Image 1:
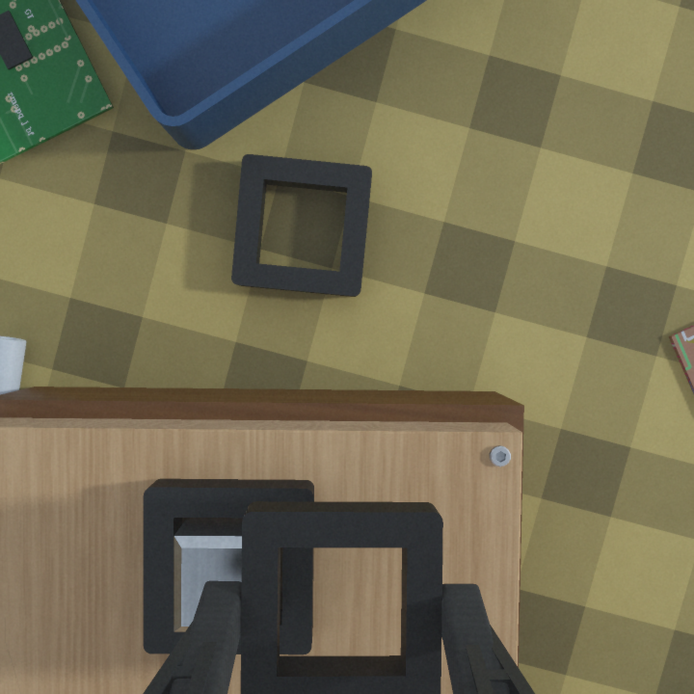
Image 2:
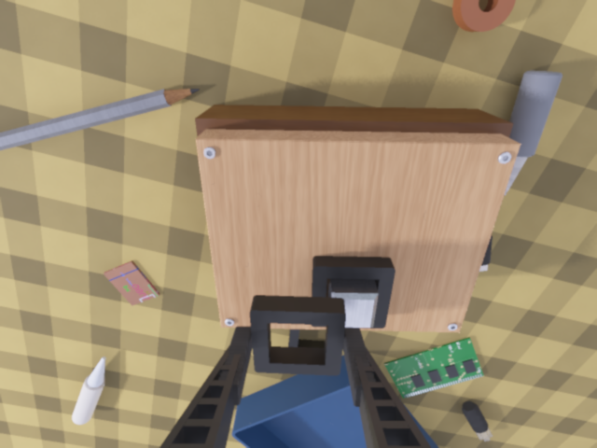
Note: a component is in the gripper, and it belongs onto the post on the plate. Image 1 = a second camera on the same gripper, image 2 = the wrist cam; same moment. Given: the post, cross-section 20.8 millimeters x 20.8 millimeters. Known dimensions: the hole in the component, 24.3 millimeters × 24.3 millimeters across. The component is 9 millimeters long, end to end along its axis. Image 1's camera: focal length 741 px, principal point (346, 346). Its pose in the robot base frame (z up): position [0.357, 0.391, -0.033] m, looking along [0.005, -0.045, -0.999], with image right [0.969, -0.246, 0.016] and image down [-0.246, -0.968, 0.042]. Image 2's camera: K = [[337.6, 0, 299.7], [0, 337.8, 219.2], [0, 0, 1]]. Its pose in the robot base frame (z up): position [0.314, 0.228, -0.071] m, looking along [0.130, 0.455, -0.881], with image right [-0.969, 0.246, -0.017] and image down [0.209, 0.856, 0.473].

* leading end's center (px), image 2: (298, 328)
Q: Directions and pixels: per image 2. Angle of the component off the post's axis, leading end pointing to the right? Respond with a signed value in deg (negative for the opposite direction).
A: +1
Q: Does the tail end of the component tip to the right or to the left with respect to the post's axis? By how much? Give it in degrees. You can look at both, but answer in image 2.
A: left, 1 degree
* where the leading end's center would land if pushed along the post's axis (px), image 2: (298, 315)
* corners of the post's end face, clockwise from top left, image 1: (181, 548), (261, 548), (261, 627), (181, 626)
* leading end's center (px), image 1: (340, 595)
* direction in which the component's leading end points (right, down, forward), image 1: [-0.03, -0.01, 1.00]
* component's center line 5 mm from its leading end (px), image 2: (297, 337)
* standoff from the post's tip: 7.9 mm
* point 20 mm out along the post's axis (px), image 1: (204, 627)
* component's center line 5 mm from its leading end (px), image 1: (341, 604)
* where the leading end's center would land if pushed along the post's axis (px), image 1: (340, 581)
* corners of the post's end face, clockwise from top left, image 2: (336, 299), (374, 300), (370, 327), (334, 326)
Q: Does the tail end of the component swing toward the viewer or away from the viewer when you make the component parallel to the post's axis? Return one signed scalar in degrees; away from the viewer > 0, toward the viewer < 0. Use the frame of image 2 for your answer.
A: -2
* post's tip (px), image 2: (353, 313)
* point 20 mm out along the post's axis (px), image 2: (359, 349)
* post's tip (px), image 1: (221, 587)
